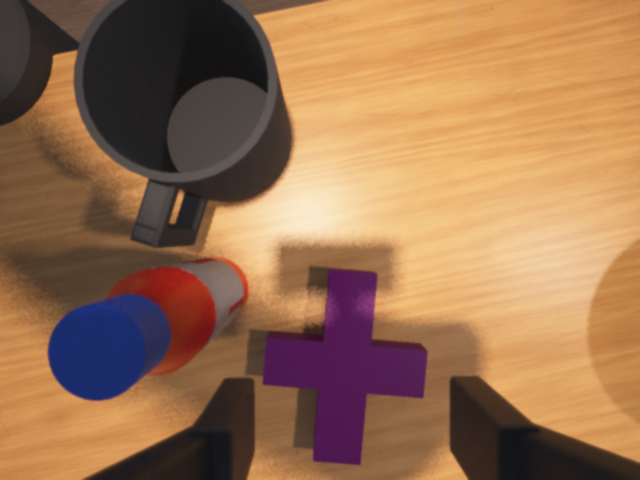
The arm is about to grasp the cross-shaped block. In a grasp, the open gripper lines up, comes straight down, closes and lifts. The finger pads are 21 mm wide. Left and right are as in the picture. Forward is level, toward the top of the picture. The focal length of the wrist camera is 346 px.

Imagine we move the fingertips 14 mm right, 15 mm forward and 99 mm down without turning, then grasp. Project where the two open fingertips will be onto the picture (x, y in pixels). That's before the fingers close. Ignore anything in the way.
(308, 304) and (408, 303)

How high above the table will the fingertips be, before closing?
11 mm

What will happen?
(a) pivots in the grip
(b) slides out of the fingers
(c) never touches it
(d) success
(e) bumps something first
d

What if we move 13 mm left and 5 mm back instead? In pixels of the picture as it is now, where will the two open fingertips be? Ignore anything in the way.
(212, 431) and (406, 429)
